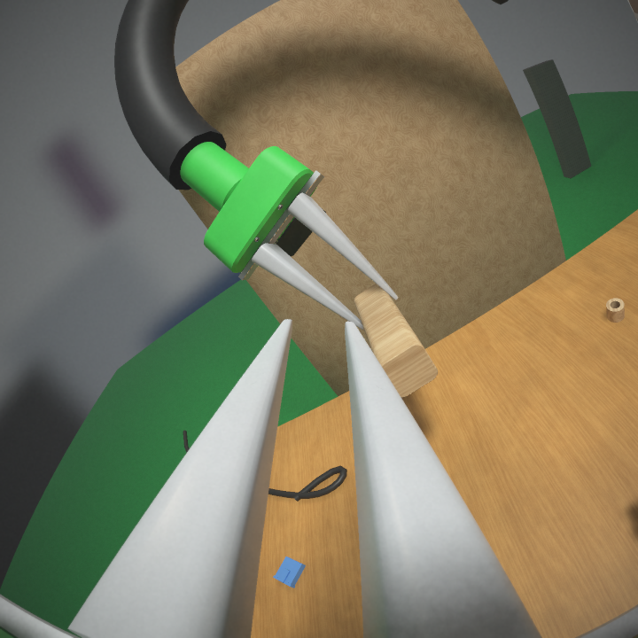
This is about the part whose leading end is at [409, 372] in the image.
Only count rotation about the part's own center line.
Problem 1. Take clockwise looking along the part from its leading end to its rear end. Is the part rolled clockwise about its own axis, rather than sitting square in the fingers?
yes

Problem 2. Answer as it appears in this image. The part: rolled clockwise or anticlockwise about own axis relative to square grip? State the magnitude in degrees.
clockwise, 17°

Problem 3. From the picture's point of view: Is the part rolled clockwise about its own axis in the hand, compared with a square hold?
yes
